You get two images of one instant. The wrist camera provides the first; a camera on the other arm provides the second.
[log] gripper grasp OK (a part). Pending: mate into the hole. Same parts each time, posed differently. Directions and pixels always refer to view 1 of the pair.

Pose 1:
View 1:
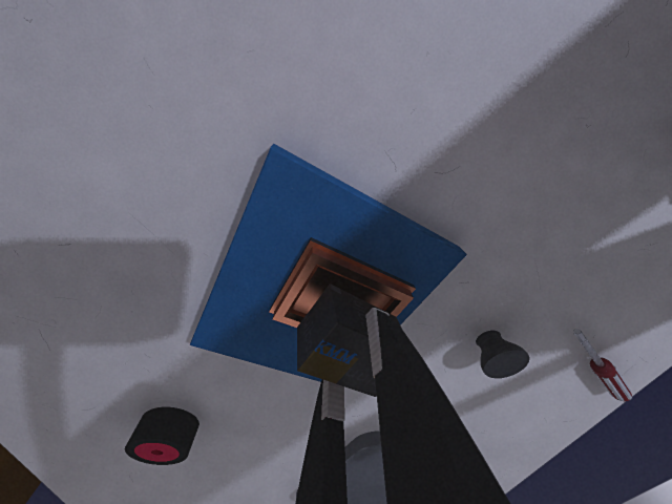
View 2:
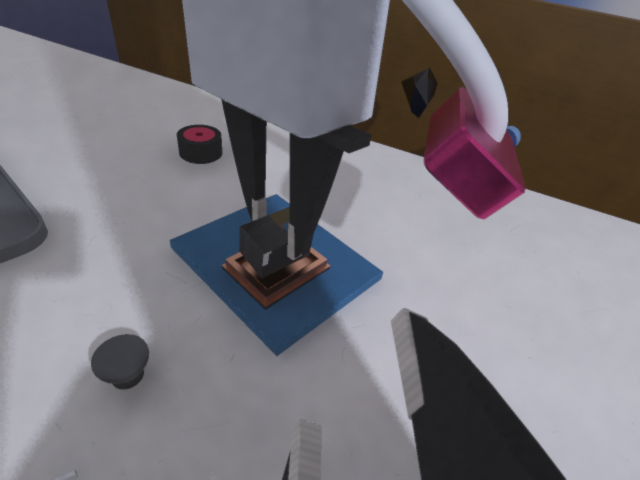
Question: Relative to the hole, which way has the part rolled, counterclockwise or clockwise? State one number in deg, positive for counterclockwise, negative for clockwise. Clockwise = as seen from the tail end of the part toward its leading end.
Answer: -5
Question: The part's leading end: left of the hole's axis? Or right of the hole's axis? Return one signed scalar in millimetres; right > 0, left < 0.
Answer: 1.8
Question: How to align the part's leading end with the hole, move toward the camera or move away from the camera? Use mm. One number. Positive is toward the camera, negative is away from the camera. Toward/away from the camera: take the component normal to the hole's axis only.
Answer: 1.8
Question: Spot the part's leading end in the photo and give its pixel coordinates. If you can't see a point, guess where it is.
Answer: (347, 320)

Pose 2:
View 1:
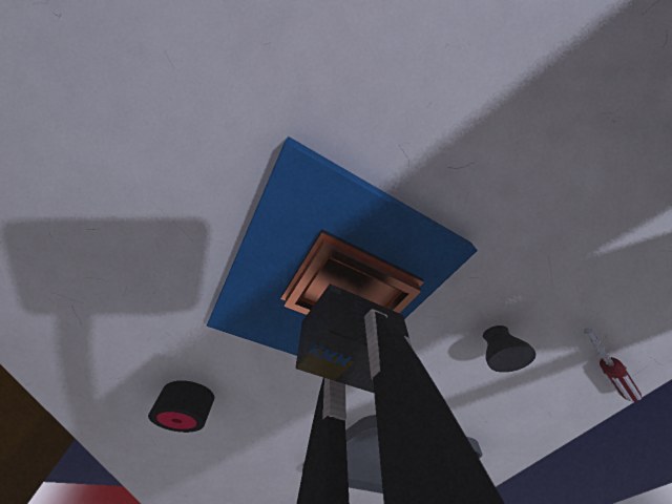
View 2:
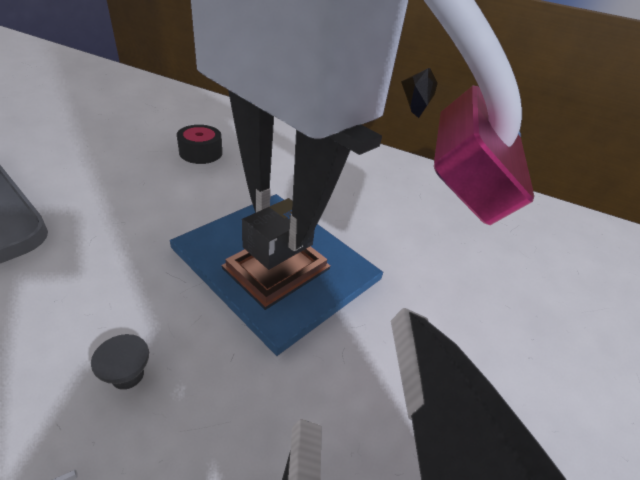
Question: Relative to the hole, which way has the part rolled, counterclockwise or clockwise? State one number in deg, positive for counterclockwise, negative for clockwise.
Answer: 0
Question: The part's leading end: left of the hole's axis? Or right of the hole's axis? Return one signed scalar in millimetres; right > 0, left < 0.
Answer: 0.0
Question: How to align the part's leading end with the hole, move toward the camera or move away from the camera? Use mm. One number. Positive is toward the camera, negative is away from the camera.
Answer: 0.0
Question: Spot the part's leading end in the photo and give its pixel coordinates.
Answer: (352, 317)

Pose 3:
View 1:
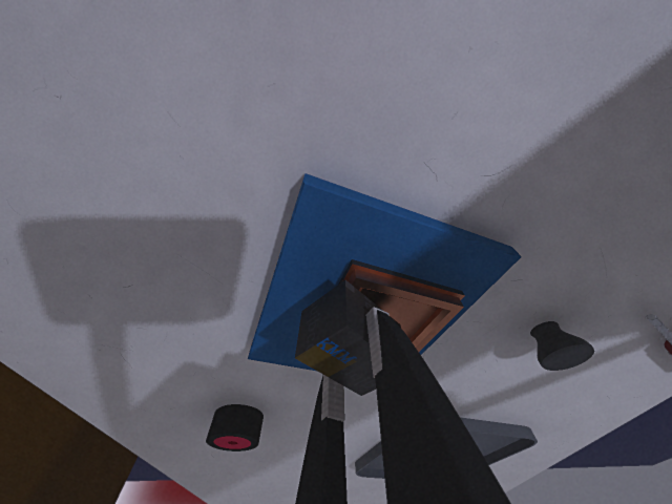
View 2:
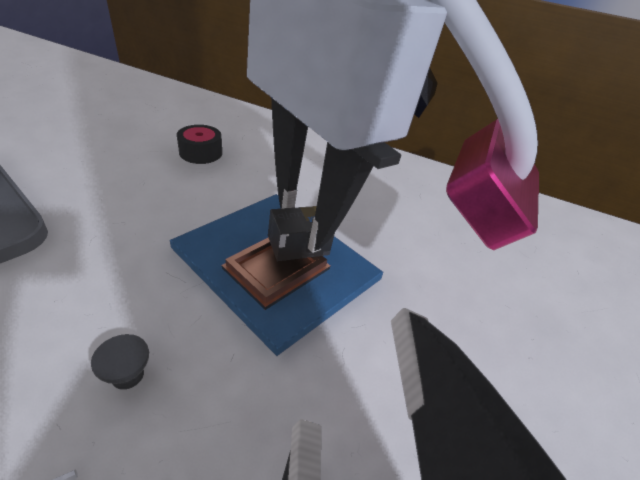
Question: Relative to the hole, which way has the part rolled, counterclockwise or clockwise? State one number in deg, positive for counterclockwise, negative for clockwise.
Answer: -25
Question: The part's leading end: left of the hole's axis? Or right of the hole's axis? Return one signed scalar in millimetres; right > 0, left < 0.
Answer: -17.0
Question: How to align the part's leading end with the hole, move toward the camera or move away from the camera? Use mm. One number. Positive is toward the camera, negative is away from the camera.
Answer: -9.6
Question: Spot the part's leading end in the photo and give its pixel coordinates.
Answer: (352, 317)

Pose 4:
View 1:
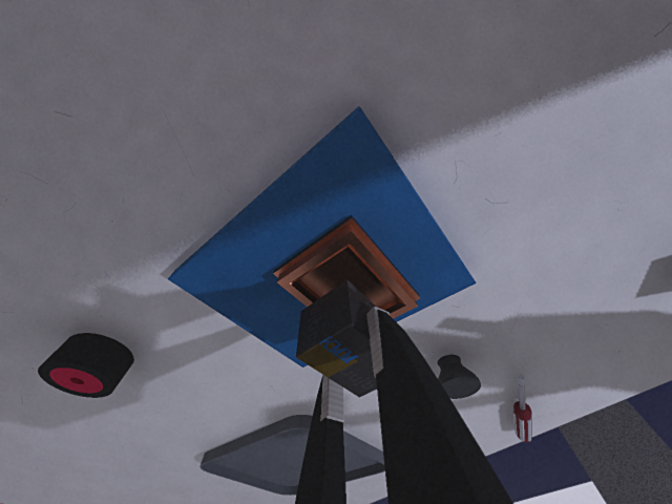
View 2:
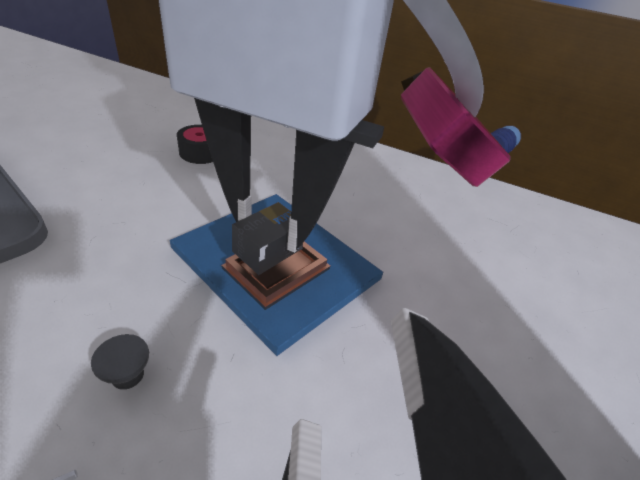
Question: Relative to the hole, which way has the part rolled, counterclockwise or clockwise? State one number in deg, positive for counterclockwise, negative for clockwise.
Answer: 2
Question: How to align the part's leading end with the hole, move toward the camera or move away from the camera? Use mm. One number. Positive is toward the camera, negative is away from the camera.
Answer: 6.7
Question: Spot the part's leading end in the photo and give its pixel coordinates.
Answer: (350, 318)

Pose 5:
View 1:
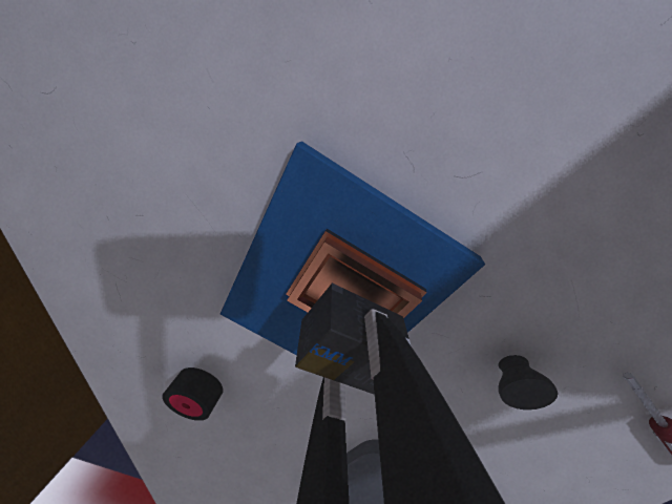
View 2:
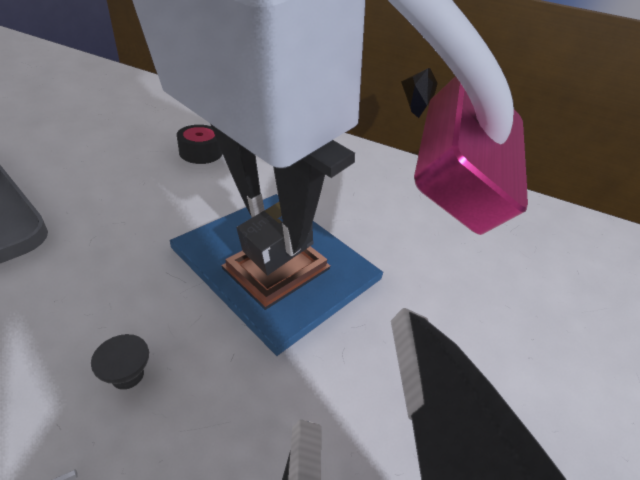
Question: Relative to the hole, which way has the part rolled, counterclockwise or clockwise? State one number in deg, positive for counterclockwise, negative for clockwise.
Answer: -2
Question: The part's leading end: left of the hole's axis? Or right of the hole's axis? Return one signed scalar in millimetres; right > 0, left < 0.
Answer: 2.1
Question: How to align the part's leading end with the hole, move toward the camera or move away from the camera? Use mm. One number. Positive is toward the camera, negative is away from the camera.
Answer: -1.1
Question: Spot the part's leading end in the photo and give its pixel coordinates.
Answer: (352, 317)
